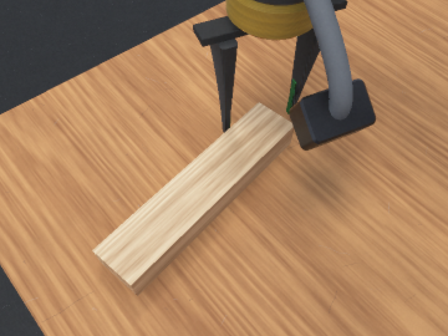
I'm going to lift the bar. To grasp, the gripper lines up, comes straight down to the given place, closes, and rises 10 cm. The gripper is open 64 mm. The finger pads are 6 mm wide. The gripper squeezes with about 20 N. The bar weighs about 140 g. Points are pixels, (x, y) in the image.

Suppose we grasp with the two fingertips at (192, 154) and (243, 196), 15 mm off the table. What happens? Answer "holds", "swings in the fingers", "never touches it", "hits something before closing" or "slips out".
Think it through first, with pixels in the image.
Way in: clear.
The fingers overlap it by 11 mm from their tips.
Width at the pads: 42 mm
Once gripped, the pads press on it head-on.
Weight: about 140 g
Center of mass: (203, 190), 18 mm horizontally from the middle of where it's gripped
The pads can hold that.
Answer: holds
